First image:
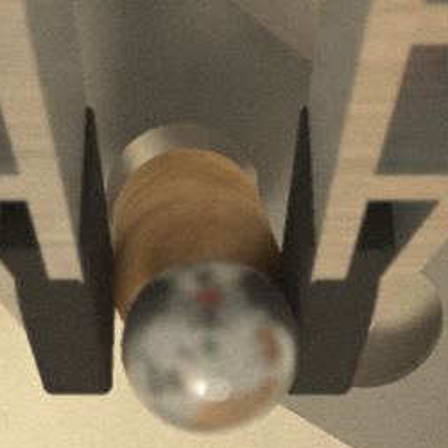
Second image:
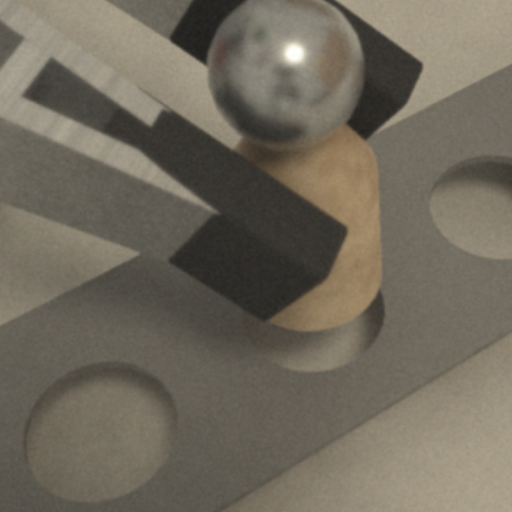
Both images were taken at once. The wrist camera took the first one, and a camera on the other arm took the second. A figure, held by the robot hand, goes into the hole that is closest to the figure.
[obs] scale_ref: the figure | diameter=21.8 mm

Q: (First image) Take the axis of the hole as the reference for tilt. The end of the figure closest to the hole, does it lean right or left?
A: It leans left.
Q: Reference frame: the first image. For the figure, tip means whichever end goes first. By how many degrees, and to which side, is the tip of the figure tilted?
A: 2° to the left
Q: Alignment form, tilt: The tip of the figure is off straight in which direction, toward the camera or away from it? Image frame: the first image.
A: The tip is off straight by 3° away from the camera.
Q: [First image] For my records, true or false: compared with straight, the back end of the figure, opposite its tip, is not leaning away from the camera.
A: True
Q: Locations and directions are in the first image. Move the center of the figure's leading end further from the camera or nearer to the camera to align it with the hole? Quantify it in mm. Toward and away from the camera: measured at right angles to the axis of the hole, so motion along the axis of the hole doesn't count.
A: 0 mm
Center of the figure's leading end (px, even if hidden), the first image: (188, 223)
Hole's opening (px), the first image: (183, 201)
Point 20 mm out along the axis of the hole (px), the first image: (187, 255)
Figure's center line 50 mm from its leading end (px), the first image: (216, 386)
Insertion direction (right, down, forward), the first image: [-0.04, -0.59, 0.81]
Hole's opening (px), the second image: (312, 308)
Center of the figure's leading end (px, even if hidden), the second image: (312, 275)
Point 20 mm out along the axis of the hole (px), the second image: (307, 233)
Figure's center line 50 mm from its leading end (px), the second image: (278, 12)
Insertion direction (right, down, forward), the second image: [0.05, 0.61, 0.79]
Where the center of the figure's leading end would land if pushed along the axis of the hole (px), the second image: (313, 306)
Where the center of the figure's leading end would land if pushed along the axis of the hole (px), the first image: (186, 201)
